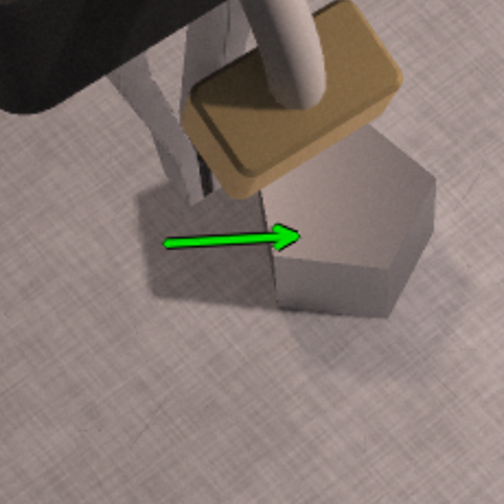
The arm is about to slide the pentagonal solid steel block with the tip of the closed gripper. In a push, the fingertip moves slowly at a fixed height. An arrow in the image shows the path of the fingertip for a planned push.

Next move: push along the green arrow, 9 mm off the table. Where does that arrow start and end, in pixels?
From [167, 243] to [294, 236]

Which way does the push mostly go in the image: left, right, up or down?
right

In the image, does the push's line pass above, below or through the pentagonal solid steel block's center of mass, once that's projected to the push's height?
Through it

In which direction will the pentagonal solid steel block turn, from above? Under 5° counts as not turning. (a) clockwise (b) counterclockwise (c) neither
c
